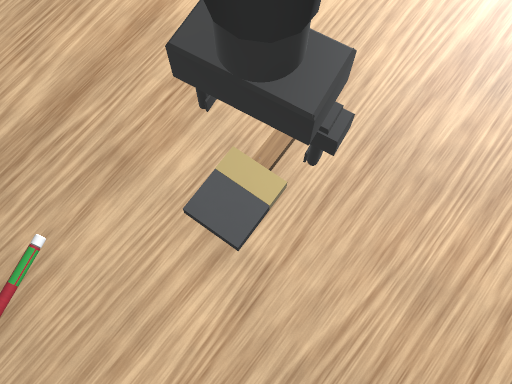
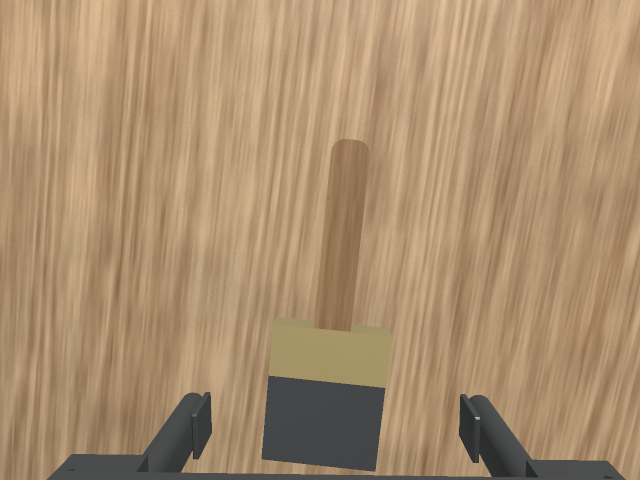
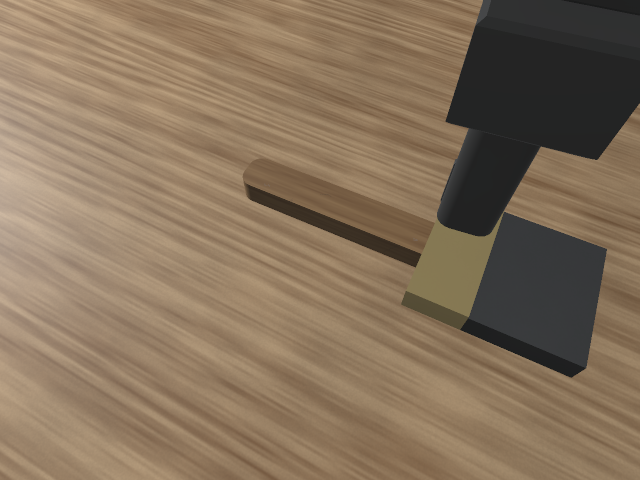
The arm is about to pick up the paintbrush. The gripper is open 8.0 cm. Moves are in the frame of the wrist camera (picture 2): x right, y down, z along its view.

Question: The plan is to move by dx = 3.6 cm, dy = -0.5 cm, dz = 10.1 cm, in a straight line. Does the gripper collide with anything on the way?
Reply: Yes.

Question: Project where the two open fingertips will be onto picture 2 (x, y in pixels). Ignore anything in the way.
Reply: [322, 332] and [468, 333]

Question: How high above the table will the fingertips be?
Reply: -1.7 cm
